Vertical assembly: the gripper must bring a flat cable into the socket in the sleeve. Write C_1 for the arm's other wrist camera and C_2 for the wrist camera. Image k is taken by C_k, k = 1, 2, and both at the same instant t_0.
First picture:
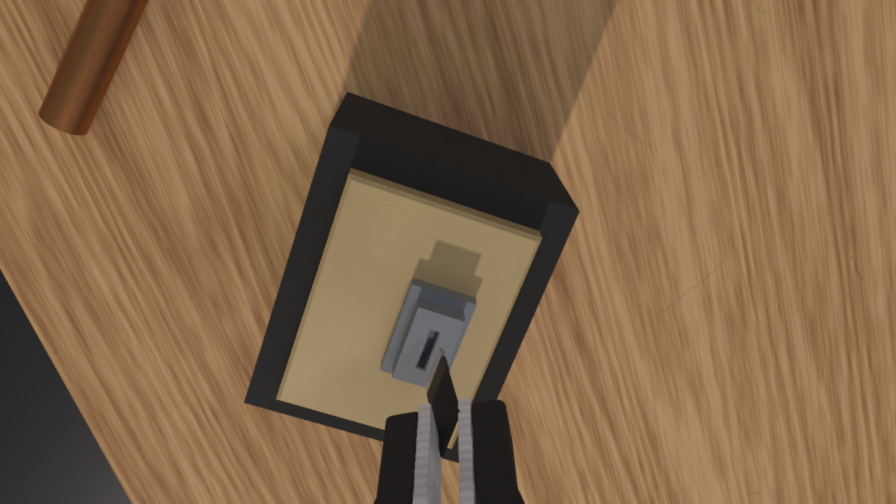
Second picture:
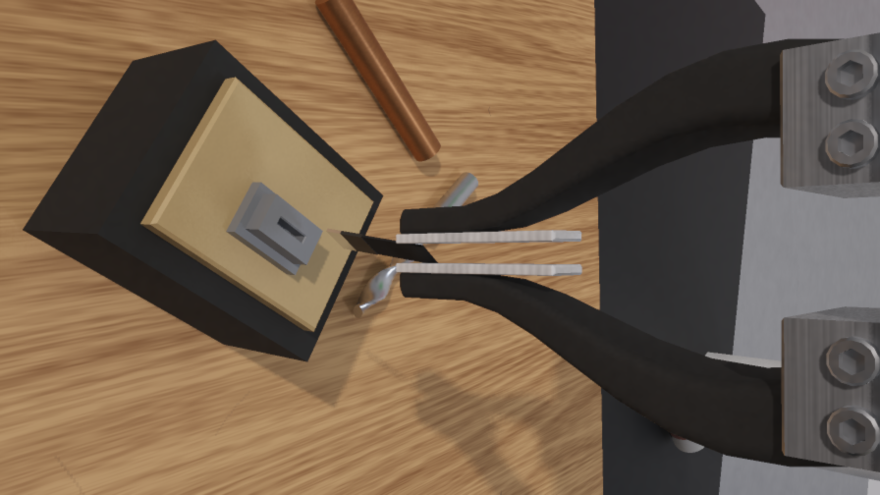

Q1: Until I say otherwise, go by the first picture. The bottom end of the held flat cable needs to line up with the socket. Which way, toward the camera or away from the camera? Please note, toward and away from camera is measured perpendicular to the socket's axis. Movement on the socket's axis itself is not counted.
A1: Away

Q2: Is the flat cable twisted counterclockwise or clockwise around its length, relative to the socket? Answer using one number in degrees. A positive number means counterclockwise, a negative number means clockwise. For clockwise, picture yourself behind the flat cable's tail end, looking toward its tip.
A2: -1

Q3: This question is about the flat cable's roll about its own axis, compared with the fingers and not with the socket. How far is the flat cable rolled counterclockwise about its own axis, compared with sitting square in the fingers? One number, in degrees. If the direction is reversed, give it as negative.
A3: -31

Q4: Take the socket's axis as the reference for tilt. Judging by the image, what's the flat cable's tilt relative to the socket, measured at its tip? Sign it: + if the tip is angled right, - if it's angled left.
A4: -5°

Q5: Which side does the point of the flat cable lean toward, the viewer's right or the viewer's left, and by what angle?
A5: The viewer's left, 5°

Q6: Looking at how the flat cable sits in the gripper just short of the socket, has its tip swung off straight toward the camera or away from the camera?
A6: Its tip has swung 8° away from the camera.

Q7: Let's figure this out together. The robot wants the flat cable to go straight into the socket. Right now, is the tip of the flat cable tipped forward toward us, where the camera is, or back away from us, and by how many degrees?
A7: Back away from us, 8 degrees.
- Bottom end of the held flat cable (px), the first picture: [434, 366]
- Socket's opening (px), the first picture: [427, 350]
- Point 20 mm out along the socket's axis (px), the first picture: [428, 407]
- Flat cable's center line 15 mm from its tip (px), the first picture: [442, 402]
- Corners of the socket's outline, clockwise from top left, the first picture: [431, 330], [439, 333], [424, 369], [416, 366]
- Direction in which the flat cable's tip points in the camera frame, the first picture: [-0.11, -0.23, 0.97]
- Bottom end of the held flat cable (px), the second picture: [335, 238]
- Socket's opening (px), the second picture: [292, 230]
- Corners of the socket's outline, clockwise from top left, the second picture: [281, 217], [305, 236], [302, 242], [278, 223]
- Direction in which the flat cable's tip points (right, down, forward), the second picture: [-0.82, -0.14, 0.55]
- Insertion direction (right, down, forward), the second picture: [-0.76, -0.04, 0.65]
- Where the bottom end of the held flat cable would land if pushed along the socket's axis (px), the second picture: [301, 237]
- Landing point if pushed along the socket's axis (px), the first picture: [433, 335]

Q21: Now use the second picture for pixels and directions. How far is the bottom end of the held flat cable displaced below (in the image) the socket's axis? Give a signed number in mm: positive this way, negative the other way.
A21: 2

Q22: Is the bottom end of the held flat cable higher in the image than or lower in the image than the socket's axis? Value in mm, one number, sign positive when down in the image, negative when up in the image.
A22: 2
